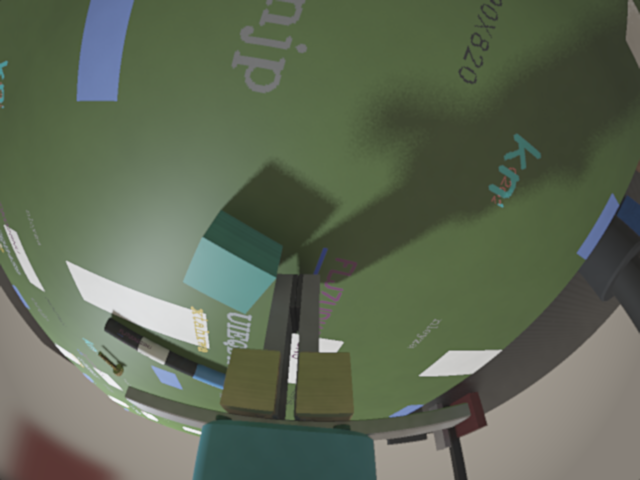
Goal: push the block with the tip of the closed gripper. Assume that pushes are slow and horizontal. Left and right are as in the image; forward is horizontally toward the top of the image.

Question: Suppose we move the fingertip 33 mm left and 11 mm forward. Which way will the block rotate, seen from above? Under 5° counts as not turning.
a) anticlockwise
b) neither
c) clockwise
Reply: c
